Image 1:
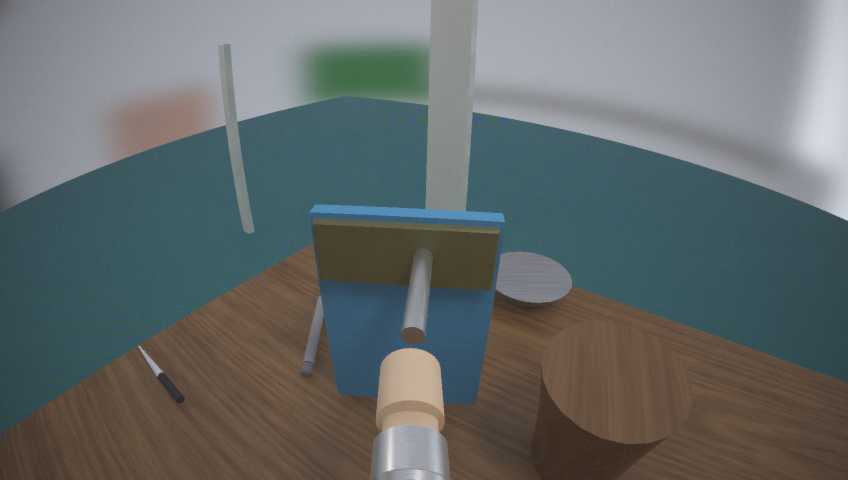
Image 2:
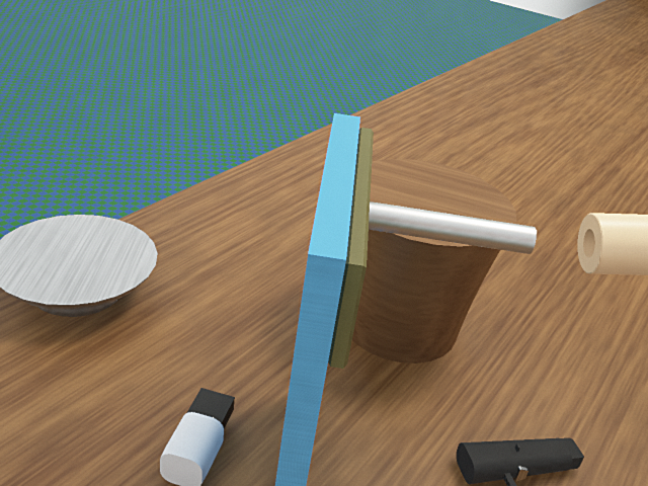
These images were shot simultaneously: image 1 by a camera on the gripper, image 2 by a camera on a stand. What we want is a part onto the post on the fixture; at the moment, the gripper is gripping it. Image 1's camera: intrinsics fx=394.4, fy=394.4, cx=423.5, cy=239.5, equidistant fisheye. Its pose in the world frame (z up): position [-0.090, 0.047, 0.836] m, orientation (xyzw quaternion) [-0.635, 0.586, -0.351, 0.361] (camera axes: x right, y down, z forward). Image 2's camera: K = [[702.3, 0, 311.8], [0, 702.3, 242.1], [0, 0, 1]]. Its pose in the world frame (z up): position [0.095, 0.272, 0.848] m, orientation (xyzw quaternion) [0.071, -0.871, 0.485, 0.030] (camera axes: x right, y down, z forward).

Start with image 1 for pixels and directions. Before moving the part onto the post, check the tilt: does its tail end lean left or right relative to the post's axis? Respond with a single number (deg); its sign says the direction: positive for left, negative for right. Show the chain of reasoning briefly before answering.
Leading end at [410, 370]
30 mm back along its center line: [410, 437]
If it were straight, that would be at [401, 442]
The difference has a component of 8.3 px right
At about 3.37 px/mm, that's 8.3 / 3.37 = 2.5 mm
Its tail end leans asin(2.5 / 30) = 5° that way, so its leading end points left
Answer: -5
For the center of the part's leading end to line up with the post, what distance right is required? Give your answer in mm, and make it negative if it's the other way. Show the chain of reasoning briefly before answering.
Leading end at [410, 370], post at [412, 335]
Gap along the axis ≈ 19.7 mm
Pushed straight on, it lands at [415, 332]
Its miss has a component of 1.8 px right
Scale that way ≈ 2.56 px/mm
Offset = 1.8 / 2.56 = 0.7 mm
Answer: -0.7
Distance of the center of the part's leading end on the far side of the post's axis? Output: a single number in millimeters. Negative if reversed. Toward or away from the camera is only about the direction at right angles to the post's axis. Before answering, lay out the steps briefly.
Image 1: leading end at [410, 370], post at [412, 335]
Image 2: leading end at [589, 243], post at [531, 240]
Let g be the gap along the axis, d the offset away from image 1's camera, and s the offset to the right in image 1
s ≈ 0.7 mm
In image 1 it looks 12.2 mm out along the axis: 0.69 g + 0.72 d = 12.2
In image 2 it looks 19.0 mm out along the axis: 0.96 g - 0.11 d - 0.25 s = 19.0
Solving: g = 19.7 mm, d = -2.0 mm
Answer: -2.0
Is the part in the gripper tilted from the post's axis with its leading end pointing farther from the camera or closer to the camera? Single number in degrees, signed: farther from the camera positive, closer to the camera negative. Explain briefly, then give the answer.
If it were straight, the part would be seen about 49° from end-on
It's seen about 43° from end-on
Its tail end leans 49 - 43 = 6° closer to the camera, so its leading end points farther from the camera
Answer: +6
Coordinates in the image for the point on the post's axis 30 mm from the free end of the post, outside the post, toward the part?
[405, 395]
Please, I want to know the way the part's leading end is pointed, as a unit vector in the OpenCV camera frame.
[-0.02, -0.41, 0.91]
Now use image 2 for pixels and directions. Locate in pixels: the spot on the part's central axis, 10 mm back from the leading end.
[617, 244]
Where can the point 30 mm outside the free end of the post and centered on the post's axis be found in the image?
[617, 253]
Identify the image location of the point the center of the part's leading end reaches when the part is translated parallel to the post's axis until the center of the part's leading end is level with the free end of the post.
[532, 234]
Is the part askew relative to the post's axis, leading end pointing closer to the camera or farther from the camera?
closer
